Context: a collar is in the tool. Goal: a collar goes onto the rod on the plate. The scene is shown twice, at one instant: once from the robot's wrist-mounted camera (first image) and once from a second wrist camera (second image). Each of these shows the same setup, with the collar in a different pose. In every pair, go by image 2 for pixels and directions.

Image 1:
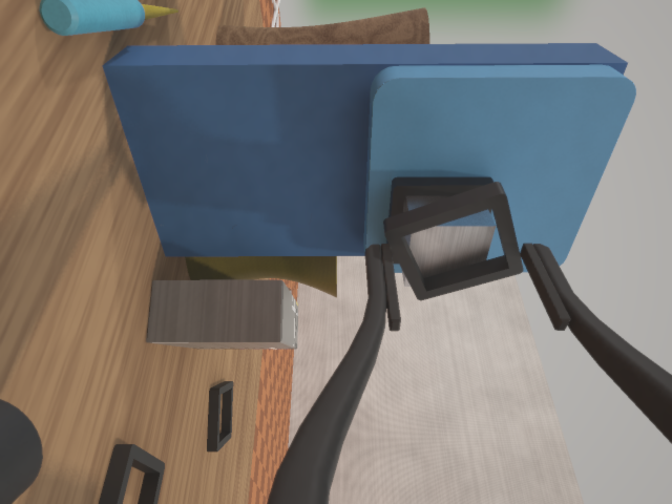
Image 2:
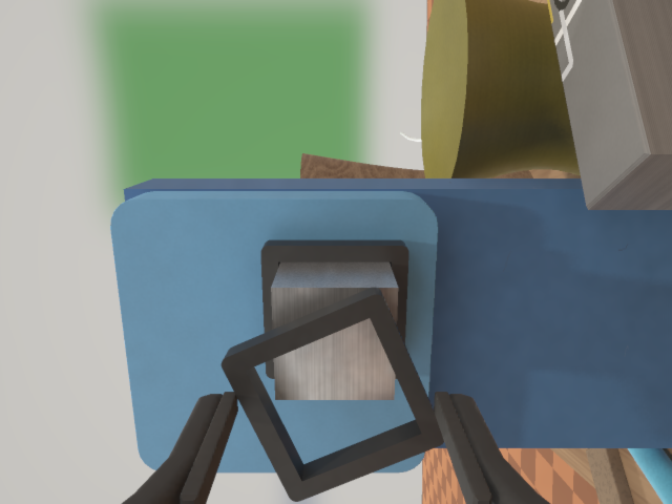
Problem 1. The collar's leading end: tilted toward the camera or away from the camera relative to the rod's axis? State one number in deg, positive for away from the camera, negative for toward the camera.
5

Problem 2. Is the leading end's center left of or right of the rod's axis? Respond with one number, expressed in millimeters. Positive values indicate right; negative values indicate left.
0.1

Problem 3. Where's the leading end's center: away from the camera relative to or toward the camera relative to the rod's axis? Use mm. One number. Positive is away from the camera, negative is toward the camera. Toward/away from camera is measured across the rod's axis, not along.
7.9
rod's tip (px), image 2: (334, 345)
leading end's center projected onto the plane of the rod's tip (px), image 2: (334, 384)
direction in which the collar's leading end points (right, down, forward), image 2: [0.00, -0.19, 0.98]
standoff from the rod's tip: 1.7 mm

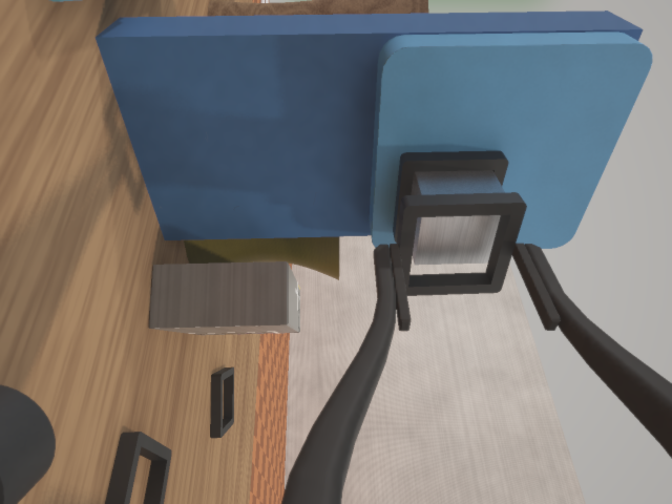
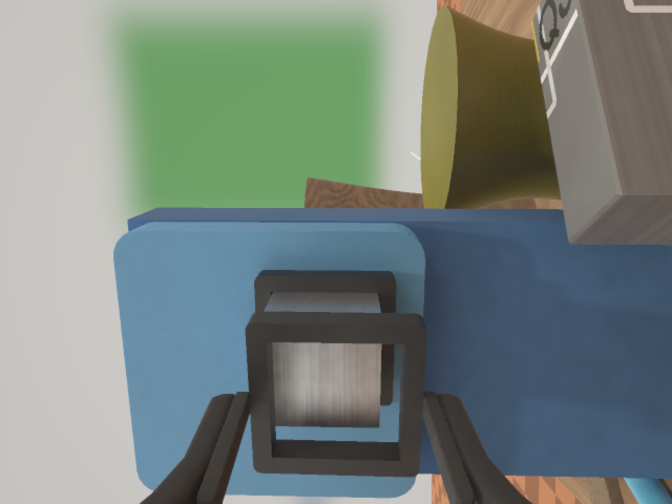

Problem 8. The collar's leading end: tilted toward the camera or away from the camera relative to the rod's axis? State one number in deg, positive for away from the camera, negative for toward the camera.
-3

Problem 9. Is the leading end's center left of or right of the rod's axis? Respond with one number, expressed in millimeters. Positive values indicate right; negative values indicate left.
3.1

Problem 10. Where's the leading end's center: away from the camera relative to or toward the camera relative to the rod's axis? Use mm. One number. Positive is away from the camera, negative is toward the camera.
0.4
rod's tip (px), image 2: (321, 374)
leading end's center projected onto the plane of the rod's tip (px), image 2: (337, 377)
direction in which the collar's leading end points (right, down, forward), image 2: [0.04, -0.29, 0.96]
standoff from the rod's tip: 3.6 mm

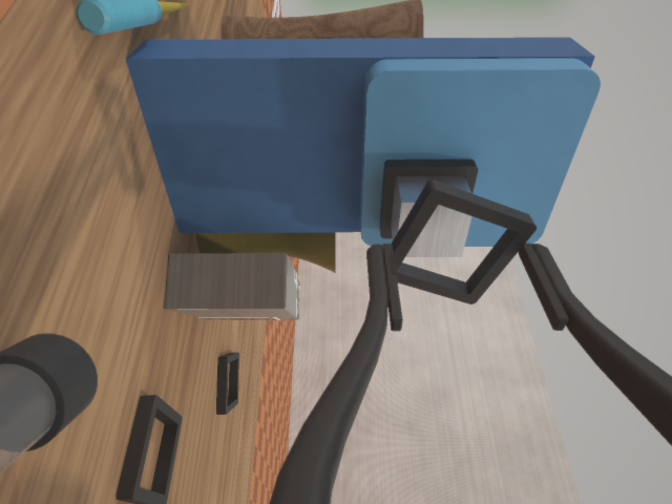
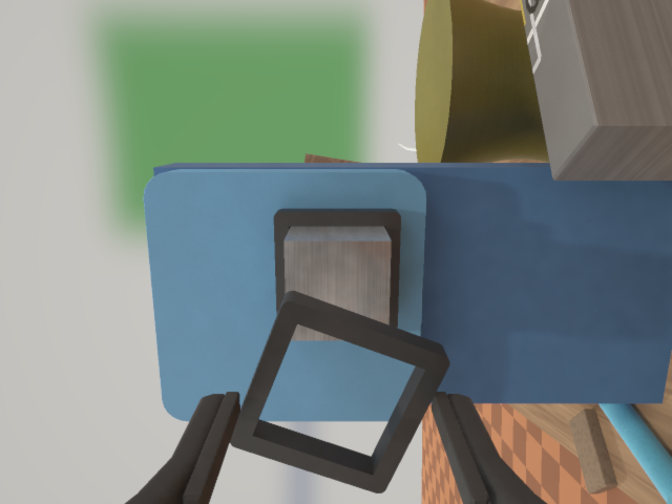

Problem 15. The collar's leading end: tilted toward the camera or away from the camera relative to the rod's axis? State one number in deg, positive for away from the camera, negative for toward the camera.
-3

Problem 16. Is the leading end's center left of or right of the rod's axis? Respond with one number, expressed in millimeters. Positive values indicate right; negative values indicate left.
-0.2

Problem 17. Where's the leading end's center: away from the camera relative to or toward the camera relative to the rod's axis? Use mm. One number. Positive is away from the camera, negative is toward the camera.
12.1
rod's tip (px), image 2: (337, 292)
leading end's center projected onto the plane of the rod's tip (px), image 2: (336, 344)
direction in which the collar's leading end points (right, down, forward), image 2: [0.00, -0.29, 0.96]
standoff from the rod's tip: 19.3 mm

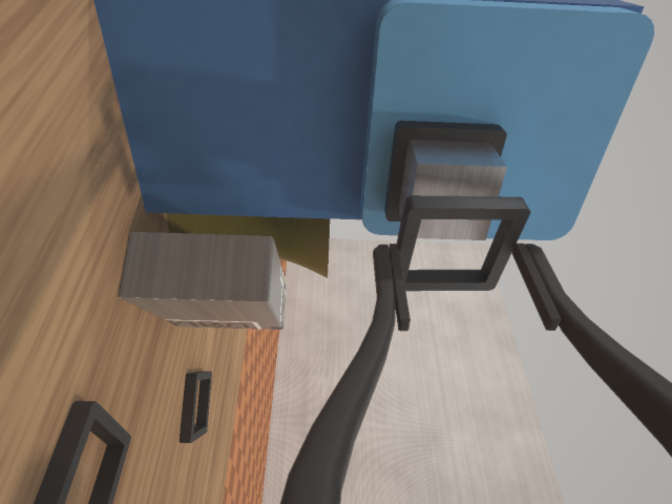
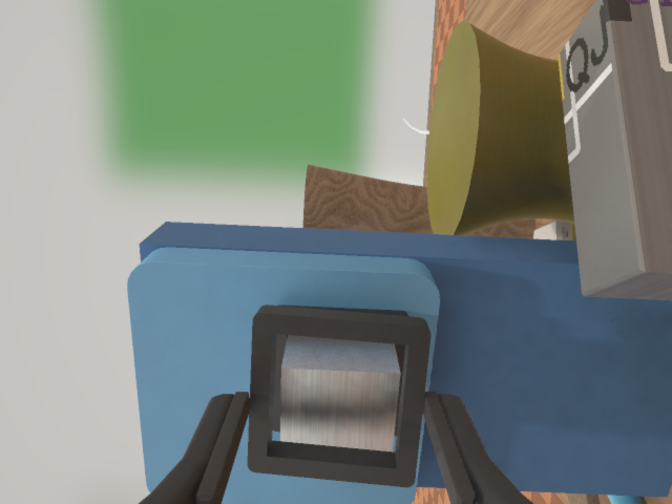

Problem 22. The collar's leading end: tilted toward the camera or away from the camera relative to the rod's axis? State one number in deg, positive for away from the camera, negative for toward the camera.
8

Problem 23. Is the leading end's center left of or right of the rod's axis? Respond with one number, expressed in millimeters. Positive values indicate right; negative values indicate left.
-0.2

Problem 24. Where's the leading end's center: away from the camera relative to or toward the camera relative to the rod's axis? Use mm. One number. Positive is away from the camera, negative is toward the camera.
-9.5
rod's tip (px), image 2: (338, 420)
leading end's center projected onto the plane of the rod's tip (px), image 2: (337, 379)
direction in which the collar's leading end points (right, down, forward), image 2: [0.06, -0.19, 0.98]
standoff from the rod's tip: 3.2 mm

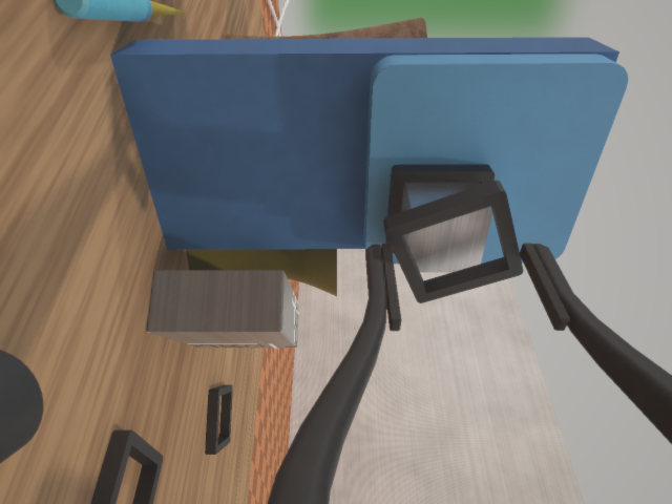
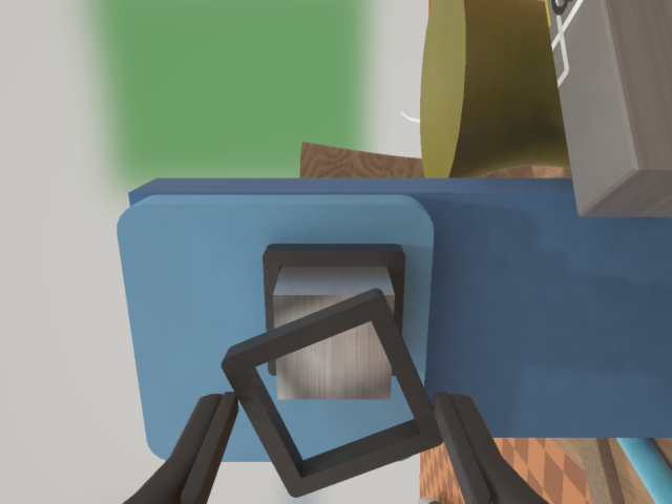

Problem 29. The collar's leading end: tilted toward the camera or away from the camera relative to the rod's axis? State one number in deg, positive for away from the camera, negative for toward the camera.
4

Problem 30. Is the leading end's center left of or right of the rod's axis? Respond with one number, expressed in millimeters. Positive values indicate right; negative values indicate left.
0.2

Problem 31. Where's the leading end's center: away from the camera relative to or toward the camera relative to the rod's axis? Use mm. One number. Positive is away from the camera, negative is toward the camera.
4.8
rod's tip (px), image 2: (333, 349)
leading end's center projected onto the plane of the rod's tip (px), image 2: (335, 370)
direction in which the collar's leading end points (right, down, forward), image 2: [0.01, -0.24, 0.97]
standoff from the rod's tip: 5.9 mm
